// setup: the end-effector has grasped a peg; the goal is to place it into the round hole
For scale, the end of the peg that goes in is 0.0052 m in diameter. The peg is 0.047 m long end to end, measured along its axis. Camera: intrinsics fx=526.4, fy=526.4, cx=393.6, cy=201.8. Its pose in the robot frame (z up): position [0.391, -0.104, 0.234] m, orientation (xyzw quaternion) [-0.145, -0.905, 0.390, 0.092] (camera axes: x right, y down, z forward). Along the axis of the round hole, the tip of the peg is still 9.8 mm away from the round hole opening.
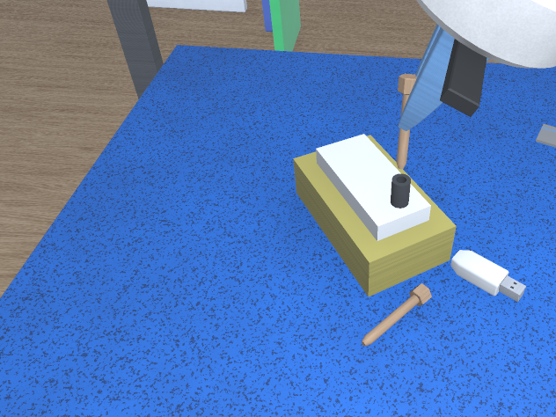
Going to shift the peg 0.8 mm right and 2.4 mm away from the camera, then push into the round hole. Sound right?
No. Tilt the peg's back end 15° toward the camera, pivoting on its leading end. Then make that move, and guide it straight in.
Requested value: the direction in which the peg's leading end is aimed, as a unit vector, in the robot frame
[0.12, 0.23, -0.97]
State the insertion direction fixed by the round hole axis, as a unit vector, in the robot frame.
[0.00, 0.00, -1.00]
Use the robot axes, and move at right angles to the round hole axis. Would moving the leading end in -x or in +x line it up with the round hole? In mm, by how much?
-x, 1.7 mm
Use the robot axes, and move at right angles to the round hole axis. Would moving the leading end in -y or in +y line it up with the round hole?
-y
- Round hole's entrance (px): (401, 179)
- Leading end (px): (400, 168)
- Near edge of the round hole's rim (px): (401, 183)
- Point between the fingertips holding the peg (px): (405, 117)
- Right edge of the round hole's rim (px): (406, 180)
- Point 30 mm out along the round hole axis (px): (405, 132)
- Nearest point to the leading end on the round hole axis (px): (402, 165)
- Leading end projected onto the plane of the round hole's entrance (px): (399, 182)
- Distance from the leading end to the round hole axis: 2.6 mm
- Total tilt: 15°
